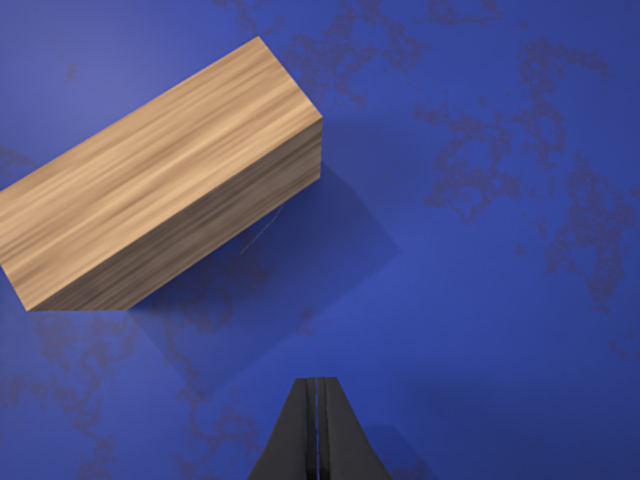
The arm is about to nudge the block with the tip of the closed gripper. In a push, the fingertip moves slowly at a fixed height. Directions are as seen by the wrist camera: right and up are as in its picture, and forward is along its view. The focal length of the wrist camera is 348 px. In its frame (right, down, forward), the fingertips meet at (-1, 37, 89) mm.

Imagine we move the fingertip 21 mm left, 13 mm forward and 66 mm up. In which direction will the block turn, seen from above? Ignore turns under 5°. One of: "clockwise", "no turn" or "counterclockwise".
counterclockwise

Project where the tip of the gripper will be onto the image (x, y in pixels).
(245, 140)

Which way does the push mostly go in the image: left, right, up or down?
up

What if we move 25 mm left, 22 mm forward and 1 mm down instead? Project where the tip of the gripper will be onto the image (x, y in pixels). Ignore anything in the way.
(238, 358)

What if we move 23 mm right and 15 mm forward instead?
(393, 364)

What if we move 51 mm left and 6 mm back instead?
(100, 394)
